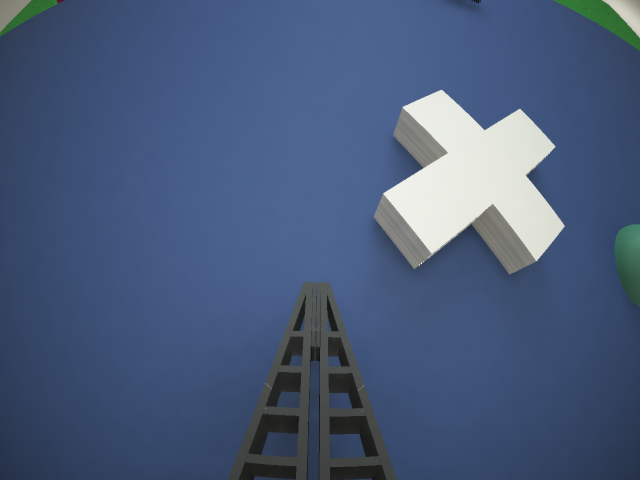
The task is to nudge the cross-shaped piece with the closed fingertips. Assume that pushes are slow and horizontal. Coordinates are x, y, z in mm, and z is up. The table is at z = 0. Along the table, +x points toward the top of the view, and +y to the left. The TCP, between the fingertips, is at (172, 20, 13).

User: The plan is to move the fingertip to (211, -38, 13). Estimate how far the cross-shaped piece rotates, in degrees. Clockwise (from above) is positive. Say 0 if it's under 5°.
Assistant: 0

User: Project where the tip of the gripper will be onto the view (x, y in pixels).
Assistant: (451, 198)

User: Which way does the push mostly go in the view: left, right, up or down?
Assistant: right

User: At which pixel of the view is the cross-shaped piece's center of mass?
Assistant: (479, 176)

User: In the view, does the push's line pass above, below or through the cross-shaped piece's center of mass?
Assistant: Through it
